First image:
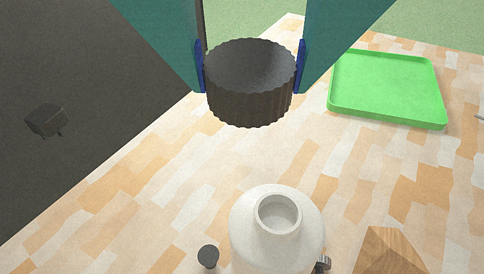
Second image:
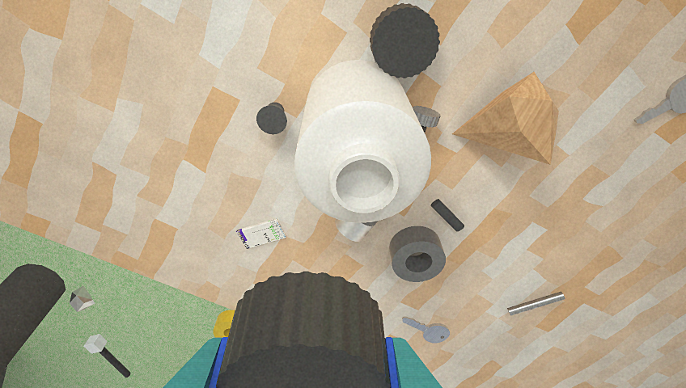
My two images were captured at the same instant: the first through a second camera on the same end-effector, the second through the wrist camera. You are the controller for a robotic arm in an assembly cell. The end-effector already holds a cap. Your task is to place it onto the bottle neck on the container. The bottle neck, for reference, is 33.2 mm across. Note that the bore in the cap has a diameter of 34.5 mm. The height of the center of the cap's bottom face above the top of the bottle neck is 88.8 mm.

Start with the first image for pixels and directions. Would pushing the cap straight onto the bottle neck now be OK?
Not yet. Swing the cap's tail end 4 degrees away from the camera, pivoting on its leading end. Shift the cap 21.2 mm right and 7.5 mm towards the camera. Then slide it straight on.
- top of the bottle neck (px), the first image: (278, 211)
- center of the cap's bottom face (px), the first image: (248, 97)
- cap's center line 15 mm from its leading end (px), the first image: (249, 71)
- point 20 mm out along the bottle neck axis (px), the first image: (280, 195)
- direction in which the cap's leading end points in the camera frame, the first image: [0.02, 0.64, 0.77]
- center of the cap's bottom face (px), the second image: (308, 322)
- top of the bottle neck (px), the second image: (364, 185)
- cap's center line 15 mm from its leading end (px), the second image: (305, 376)
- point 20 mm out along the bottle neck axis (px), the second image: (367, 208)
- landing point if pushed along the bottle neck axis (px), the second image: (320, 167)
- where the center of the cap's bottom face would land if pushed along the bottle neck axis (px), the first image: (247, 198)
